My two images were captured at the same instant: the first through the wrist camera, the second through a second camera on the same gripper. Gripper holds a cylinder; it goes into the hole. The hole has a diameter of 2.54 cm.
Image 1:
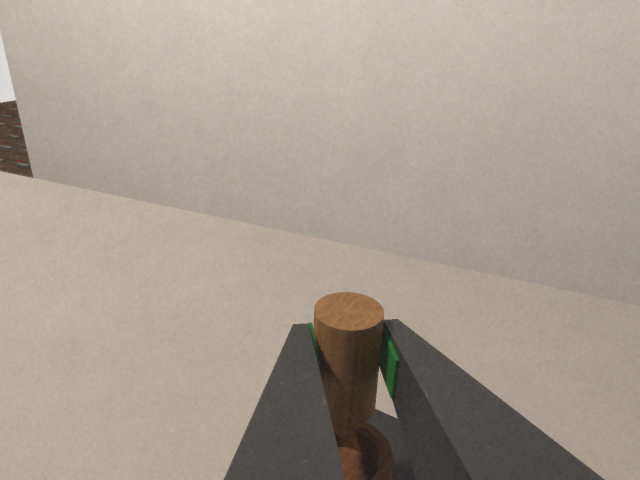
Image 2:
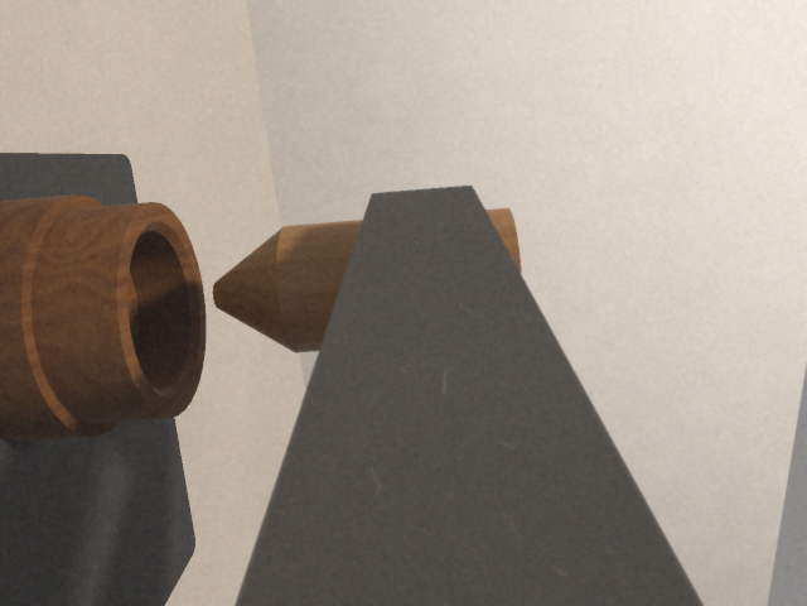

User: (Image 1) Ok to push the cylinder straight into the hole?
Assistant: Not yet. Shift the cylinder 2.3 mm to the near side. Then guide it straight in.
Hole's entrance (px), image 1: (341,453)
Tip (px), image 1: (341,431)
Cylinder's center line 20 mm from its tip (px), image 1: (344,383)
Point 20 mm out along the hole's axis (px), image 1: (344,407)
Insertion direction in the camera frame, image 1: [-0.02, 0.90, 0.43]
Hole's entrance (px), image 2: (168,309)
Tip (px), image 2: (217,295)
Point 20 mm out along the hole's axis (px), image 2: (293,300)
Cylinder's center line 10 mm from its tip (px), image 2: (278,290)
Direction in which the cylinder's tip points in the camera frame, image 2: [-1.00, 0.07, 0.04]
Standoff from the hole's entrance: 7.4 mm
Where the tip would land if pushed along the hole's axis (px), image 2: (171,298)
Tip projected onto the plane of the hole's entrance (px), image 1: (340,447)
